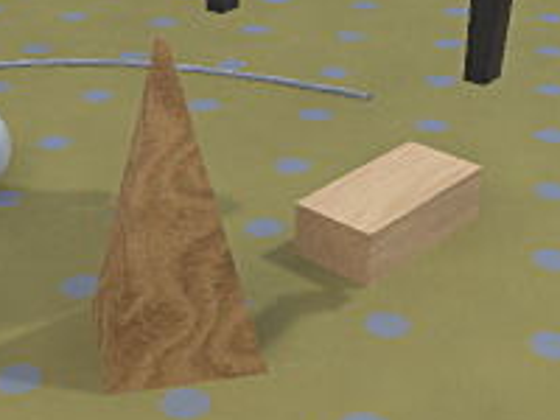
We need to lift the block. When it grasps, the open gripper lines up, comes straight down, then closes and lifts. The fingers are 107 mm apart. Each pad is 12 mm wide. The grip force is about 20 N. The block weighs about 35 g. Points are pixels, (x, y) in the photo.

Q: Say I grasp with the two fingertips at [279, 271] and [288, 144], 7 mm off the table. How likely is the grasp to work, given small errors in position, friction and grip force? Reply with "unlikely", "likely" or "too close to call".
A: unlikely
